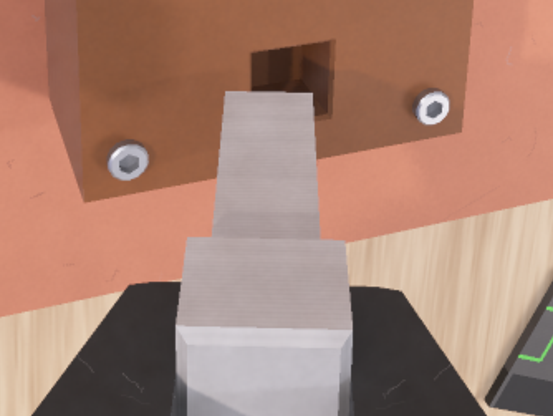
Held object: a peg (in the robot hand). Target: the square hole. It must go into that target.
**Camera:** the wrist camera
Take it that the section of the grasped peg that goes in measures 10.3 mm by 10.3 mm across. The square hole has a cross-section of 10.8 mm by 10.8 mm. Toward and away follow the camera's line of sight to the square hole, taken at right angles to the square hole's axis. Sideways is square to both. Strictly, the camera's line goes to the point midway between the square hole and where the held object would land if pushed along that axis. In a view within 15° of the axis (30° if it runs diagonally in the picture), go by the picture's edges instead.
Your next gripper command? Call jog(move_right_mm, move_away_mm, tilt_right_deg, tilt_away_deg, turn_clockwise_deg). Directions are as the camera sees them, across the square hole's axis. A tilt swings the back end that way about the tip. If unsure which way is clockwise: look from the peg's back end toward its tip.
jog(5.5, 3.2, 16, 12, 0)
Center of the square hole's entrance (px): (291, 86)
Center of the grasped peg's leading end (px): (268, 130)
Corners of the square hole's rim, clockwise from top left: (252, 54), (332, 42), (328, 115), (251, 129)
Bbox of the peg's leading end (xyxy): [224, 91, 312, 169]
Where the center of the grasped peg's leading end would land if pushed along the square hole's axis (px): (244, 94)
